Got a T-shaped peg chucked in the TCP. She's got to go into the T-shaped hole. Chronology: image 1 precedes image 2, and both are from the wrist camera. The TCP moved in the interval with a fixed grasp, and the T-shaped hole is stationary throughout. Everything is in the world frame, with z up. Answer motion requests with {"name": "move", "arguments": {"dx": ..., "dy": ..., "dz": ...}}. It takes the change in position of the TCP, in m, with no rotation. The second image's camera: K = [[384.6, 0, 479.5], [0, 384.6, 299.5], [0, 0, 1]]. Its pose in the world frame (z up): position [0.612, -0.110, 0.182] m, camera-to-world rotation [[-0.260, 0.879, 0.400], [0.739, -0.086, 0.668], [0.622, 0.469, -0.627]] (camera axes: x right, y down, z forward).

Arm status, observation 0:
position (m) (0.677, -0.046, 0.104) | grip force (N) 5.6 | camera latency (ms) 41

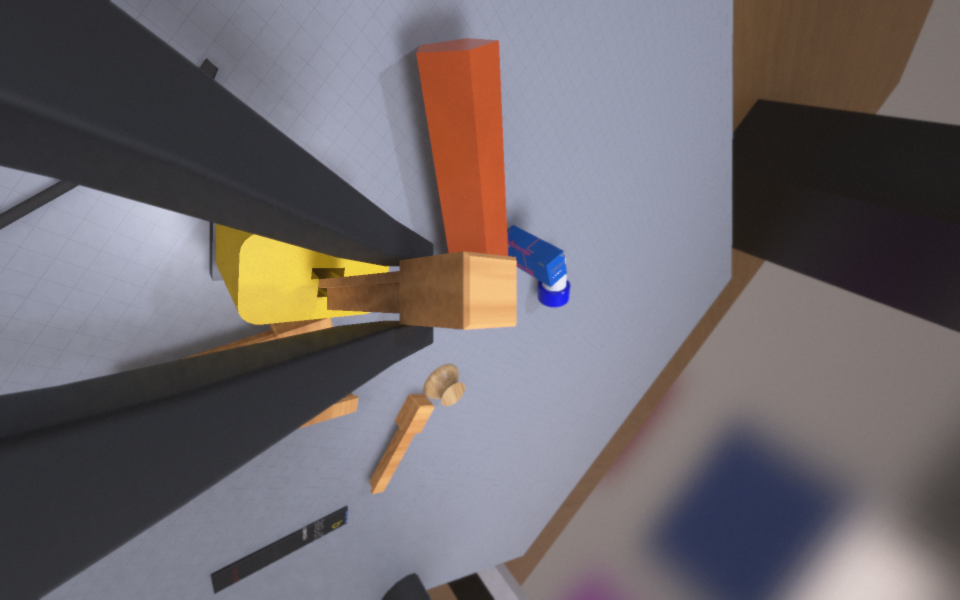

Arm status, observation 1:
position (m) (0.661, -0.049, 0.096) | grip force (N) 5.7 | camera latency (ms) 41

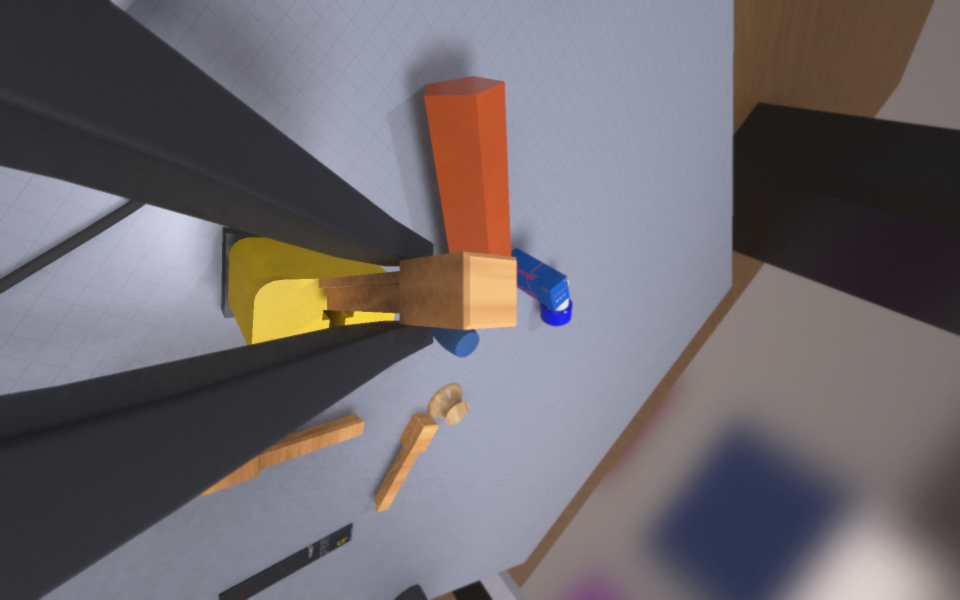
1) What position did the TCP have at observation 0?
(0.677, -0.046, 0.104)
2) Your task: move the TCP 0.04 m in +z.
{"name": "move", "arguments": {"dx": 0.000, "dy": 0.000, "dz": 0.040}}
